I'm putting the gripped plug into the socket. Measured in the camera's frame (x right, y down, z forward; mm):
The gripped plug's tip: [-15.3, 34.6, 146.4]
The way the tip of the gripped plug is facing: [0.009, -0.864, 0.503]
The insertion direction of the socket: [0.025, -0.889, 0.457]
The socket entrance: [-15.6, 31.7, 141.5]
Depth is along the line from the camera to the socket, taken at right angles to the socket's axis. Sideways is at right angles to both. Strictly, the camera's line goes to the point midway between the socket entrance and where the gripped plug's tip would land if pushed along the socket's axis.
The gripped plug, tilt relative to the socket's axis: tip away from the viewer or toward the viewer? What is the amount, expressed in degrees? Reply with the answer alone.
Away, 3 deg

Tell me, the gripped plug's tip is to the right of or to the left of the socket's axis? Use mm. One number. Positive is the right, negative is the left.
1

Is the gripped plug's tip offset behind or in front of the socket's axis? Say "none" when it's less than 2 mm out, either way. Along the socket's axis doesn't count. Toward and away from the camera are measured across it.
Behind
